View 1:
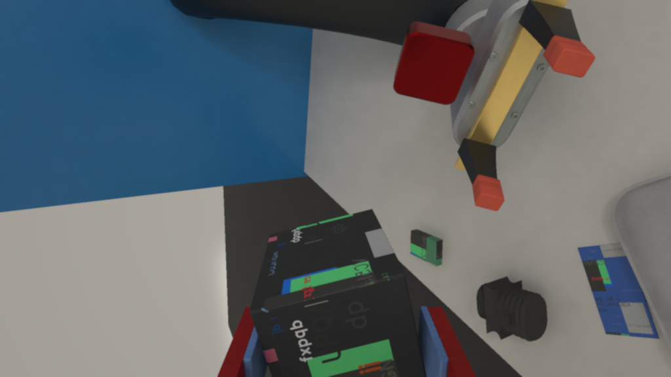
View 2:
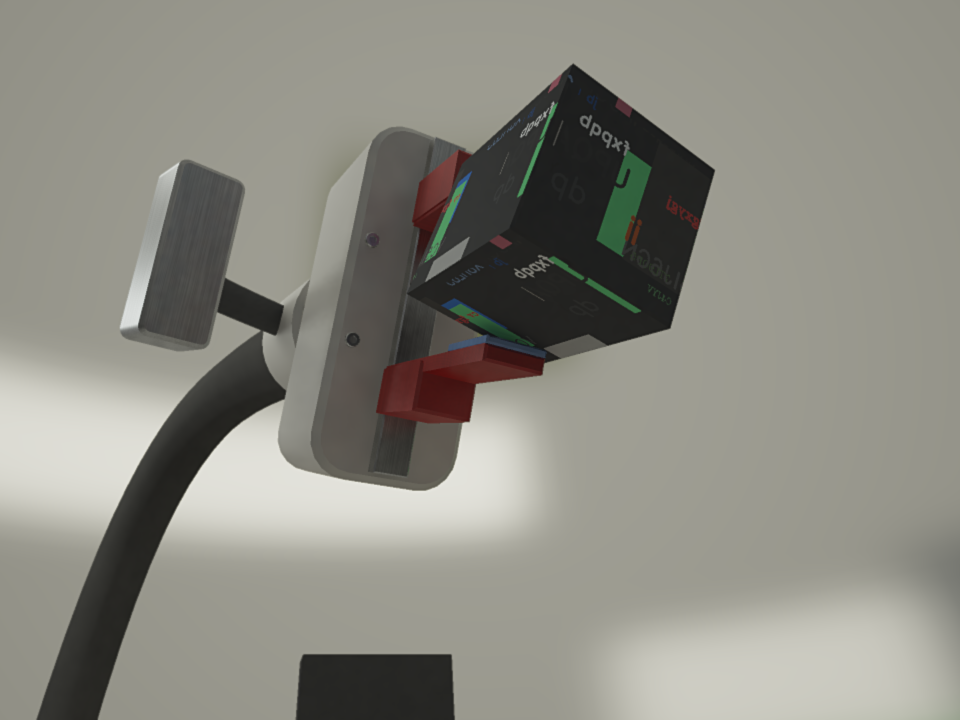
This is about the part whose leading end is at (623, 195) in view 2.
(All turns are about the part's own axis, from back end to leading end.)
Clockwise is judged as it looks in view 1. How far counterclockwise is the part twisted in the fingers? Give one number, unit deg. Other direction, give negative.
+13.5
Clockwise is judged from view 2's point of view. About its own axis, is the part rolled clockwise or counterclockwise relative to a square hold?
Clockwise
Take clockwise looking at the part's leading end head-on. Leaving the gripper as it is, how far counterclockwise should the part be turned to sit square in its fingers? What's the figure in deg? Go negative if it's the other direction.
+13.5
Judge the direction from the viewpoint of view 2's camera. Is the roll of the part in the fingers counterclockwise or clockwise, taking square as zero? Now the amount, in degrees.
Clockwise, 13.5°
